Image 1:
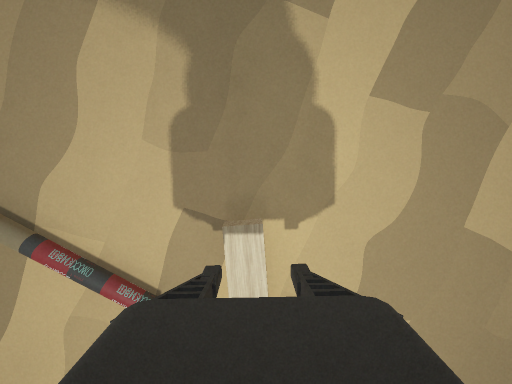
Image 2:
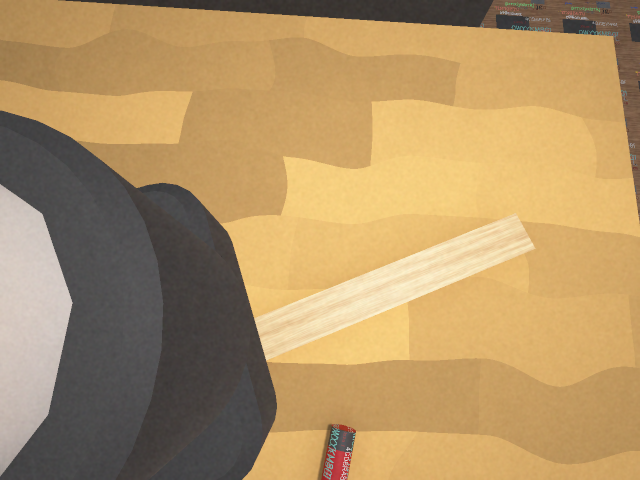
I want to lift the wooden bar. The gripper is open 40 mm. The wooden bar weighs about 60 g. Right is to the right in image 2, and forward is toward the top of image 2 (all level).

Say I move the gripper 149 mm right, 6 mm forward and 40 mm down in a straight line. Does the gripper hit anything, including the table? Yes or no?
Yes
